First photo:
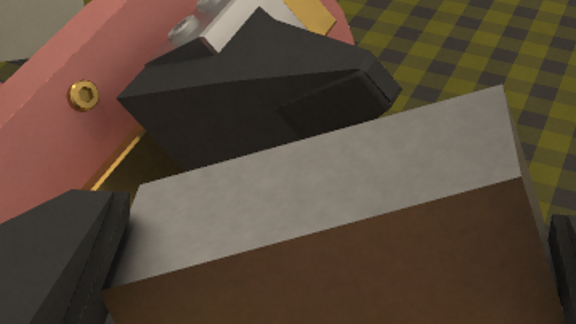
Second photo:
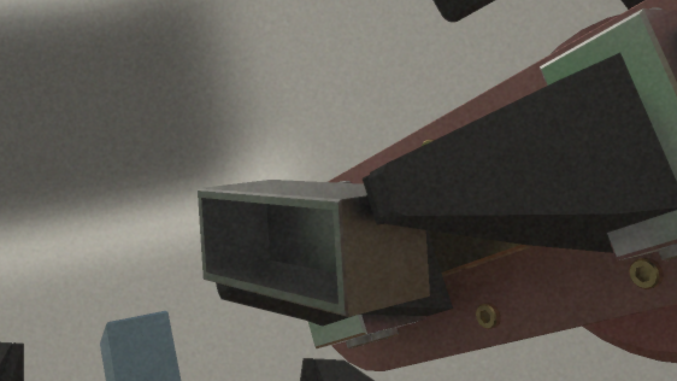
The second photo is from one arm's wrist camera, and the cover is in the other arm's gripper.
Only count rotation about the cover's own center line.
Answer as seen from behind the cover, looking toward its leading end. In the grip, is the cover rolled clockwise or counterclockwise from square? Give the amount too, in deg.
counterclockwise, 21°

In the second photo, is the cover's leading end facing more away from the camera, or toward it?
toward

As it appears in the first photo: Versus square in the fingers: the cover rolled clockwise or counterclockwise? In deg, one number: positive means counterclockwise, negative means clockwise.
21

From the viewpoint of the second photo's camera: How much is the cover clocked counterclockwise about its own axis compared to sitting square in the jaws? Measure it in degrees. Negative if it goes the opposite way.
-21

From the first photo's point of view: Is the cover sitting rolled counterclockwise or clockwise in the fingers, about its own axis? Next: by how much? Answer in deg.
counterclockwise, 21°
